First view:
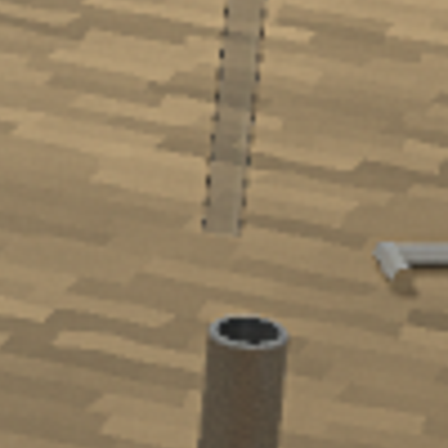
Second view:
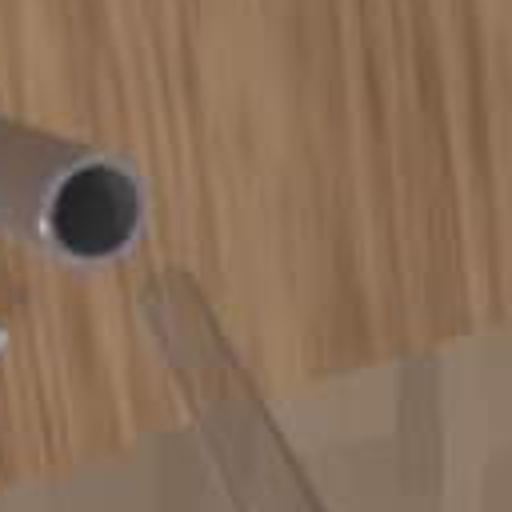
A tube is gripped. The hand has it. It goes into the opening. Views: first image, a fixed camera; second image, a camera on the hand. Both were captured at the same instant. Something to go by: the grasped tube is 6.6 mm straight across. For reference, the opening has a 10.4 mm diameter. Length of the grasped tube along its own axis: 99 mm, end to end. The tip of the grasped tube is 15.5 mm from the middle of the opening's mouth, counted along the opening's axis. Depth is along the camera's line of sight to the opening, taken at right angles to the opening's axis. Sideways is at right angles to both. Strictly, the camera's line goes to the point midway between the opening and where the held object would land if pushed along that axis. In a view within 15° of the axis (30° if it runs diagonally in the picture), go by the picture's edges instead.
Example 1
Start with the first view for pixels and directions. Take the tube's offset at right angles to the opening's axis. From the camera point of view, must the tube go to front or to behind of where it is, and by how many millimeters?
To front, 1.7 mm
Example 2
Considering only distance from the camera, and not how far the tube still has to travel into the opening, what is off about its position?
It is too far from the camera
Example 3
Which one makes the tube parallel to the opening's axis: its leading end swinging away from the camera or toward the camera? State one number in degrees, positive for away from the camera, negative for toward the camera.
+21
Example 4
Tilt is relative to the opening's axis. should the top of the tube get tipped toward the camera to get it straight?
yes
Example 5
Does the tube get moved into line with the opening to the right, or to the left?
right
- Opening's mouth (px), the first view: [248, 330]
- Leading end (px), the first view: [221, 234]
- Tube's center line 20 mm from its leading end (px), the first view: [235, 109]
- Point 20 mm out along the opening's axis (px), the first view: [259, 215]
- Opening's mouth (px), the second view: [96, 211]
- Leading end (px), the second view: [168, 298]
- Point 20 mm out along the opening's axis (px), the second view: [194, 251]
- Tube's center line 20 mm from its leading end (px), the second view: [206, 371]
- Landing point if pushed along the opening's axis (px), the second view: [94, 264]
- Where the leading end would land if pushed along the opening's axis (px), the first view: [214, 323]
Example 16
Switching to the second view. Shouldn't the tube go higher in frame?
Yes
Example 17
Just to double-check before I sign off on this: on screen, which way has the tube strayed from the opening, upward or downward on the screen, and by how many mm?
Downward, 5.3 mm
